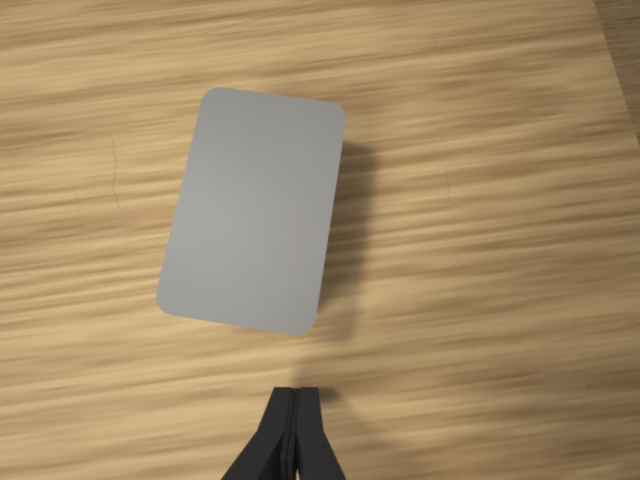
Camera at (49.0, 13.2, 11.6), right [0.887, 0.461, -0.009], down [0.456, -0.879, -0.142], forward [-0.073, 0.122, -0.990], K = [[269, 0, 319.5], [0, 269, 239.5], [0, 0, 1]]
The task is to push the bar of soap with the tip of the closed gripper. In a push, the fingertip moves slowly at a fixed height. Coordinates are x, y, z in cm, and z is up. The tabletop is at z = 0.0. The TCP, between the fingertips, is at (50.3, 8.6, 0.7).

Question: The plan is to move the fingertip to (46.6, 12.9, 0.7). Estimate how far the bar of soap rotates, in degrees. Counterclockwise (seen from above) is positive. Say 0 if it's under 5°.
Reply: 0
